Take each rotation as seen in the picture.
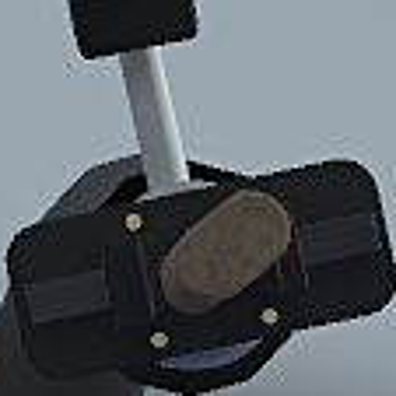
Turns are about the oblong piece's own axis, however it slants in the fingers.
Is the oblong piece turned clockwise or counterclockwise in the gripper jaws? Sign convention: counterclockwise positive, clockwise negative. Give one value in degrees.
+26
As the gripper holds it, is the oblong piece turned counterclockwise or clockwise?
Counterclockwise
